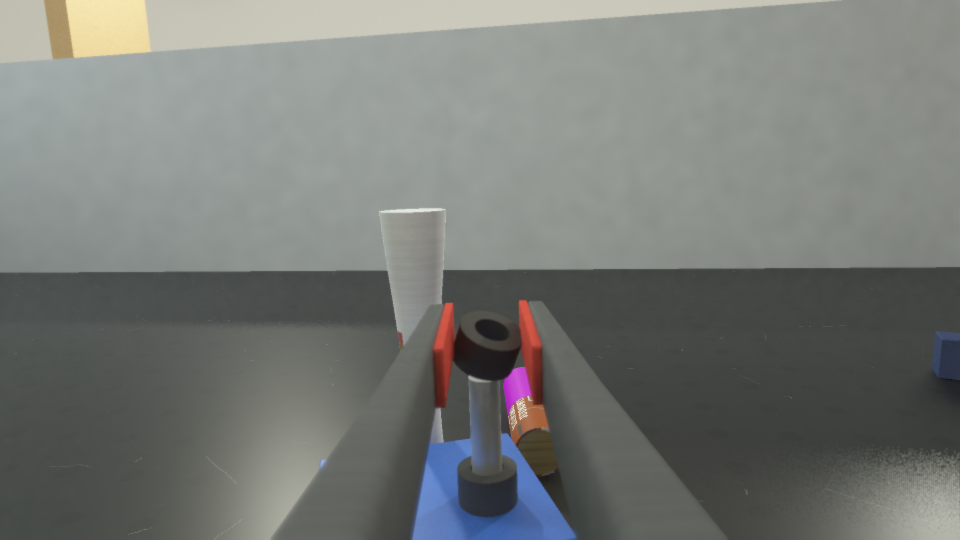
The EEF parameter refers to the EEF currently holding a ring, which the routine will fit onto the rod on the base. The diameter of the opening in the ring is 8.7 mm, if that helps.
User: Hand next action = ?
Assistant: Swing the ring's rear end 16.7° left and 19.3° away from the camera, pivoting on its lower end. Shift the ring 4.3 mm away from the camera. Then slide it straight on.
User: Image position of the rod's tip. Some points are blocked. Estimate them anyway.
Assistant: (484, 376)
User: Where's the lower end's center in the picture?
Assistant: (482, 360)
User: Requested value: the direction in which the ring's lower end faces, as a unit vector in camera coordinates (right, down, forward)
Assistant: [-0.27, 0.85, 0.45]
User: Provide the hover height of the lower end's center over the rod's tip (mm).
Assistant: 5.7 mm
